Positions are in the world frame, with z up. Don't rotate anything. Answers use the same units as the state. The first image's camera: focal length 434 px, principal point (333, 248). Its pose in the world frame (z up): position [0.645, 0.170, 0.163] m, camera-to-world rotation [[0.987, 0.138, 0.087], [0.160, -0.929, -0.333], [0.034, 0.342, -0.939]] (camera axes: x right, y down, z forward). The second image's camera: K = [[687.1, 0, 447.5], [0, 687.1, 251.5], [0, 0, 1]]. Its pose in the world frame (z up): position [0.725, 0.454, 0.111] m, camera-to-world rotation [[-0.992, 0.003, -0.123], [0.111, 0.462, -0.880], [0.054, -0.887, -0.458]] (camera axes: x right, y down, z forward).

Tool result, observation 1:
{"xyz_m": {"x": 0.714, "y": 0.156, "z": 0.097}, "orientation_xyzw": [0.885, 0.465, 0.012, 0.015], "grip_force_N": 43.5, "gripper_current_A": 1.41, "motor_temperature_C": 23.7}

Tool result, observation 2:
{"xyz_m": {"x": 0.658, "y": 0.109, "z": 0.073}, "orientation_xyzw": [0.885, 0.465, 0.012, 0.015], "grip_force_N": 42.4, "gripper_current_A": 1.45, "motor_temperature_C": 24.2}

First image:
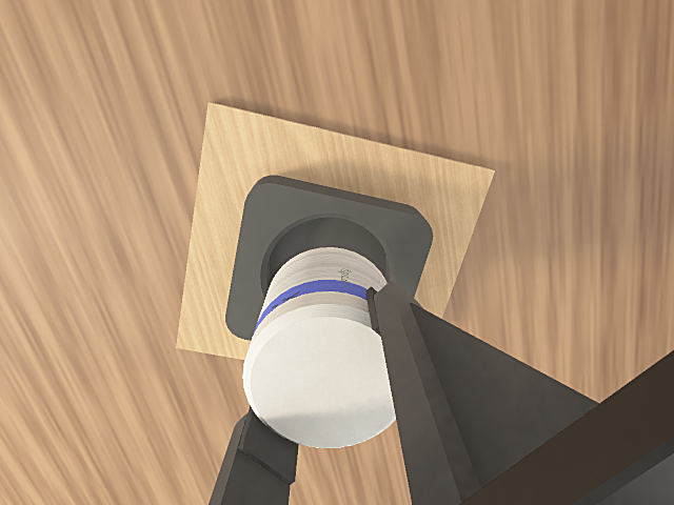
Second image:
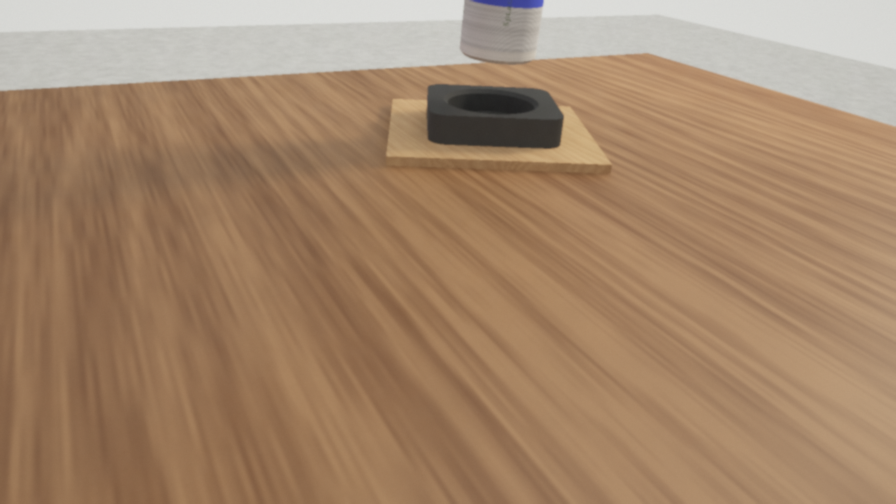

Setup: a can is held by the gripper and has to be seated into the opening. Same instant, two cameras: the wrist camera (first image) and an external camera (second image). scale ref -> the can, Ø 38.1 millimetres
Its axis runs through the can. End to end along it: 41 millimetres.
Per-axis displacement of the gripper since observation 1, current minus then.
{"x": -0.056, "y": -0.047, "z": -0.024}
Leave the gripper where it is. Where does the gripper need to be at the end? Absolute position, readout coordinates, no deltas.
{"x": 0.658, "y": 0.109, "z": 0.073}
